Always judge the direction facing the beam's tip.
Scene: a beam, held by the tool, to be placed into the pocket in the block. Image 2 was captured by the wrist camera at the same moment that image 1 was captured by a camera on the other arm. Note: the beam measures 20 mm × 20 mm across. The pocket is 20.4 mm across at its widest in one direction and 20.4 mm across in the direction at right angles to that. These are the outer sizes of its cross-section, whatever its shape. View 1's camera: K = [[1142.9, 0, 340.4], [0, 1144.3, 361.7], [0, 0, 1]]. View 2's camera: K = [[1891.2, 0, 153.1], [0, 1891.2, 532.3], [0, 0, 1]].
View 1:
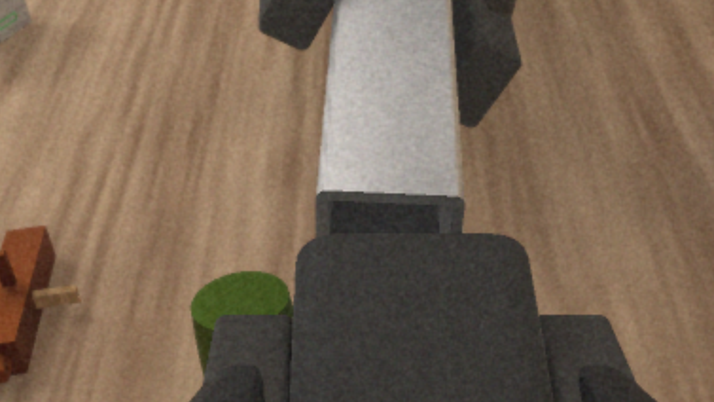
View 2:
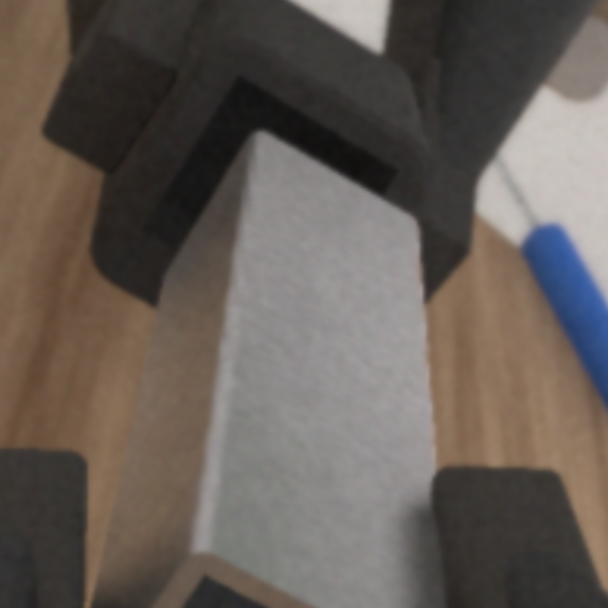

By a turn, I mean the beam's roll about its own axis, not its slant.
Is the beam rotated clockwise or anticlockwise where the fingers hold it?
anticlockwise
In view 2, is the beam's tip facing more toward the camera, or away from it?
away
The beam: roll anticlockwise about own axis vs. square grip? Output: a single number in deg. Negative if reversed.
+27
